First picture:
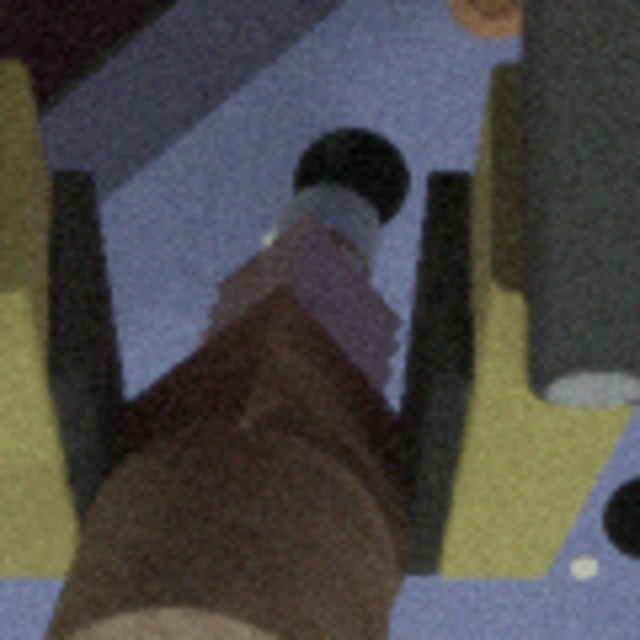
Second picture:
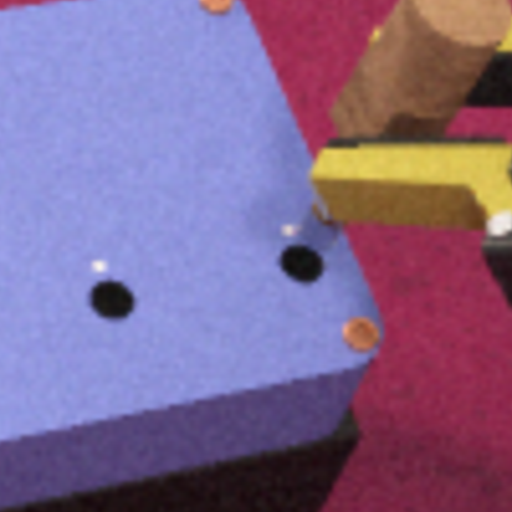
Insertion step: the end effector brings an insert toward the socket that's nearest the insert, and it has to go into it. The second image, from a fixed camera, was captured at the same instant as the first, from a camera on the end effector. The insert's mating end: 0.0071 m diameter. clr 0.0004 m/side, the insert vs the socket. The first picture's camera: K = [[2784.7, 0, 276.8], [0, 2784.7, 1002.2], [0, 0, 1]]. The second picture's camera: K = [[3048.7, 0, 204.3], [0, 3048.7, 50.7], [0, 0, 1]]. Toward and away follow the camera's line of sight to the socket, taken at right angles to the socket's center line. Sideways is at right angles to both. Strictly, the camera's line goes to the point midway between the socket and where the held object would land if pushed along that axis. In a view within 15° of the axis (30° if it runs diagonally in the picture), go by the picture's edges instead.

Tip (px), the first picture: (330, 232)
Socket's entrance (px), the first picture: (351, 182)
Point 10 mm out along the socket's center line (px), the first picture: (349, 252)
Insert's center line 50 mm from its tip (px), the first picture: (228, 607)
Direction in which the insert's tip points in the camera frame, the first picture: [0.12, -0.62, 0.77]
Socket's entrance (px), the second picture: (302, 263)
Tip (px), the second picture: (315, 235)
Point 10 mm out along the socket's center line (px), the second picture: (316, 232)
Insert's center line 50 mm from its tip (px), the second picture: (425, 60)
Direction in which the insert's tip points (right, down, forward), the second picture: [-0.33, 0.62, 0.71]
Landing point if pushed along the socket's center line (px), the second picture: (305, 258)
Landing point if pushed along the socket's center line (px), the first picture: (332, 181)
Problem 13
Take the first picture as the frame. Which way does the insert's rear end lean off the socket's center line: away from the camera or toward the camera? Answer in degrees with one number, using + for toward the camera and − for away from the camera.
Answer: 5
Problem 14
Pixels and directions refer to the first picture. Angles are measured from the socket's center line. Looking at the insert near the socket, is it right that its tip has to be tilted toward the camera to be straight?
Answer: Yes
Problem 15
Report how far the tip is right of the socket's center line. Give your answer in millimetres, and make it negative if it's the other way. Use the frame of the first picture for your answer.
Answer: -1
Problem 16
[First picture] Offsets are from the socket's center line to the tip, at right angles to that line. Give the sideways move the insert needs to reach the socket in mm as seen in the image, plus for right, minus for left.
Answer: +1 mm
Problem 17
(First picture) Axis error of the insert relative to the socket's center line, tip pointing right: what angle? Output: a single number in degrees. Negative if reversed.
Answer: 5
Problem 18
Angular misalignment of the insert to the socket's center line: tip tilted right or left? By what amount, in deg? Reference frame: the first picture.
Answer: Right, 5 degrees
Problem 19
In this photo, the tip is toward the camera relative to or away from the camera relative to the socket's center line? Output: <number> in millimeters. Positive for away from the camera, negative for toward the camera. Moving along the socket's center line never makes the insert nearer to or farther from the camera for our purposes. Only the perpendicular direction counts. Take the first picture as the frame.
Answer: 0
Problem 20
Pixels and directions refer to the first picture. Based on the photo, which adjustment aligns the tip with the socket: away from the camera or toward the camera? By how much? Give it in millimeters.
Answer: 0 mm
